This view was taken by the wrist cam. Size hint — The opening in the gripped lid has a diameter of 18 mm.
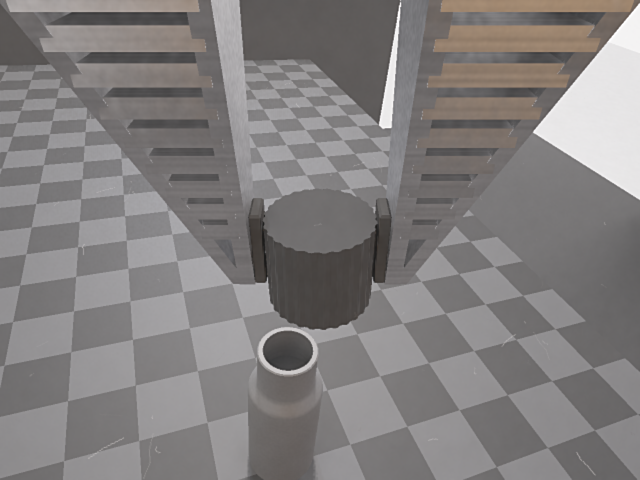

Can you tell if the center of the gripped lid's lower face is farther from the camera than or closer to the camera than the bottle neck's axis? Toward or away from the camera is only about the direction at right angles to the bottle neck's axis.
Closer
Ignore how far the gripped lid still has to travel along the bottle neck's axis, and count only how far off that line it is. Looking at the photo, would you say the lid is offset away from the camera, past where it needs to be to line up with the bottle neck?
No
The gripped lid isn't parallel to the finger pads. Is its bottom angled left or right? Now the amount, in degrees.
0 deg
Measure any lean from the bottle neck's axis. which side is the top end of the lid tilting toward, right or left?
left
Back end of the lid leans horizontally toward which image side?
Left
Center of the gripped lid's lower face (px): [320, 291]
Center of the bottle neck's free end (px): [288, 349]
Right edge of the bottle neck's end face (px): [318, 352]
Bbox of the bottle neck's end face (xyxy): [257, 326, 318, 375]
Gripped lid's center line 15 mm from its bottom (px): [320, 240]
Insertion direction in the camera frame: [-0.08, 0.79, 0.61]
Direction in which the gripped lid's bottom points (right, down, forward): [0.00, 0.80, 0.60]
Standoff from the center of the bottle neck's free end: 26.2 mm
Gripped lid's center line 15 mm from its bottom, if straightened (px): [325, 240]
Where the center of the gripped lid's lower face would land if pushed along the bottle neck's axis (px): [311, 362]
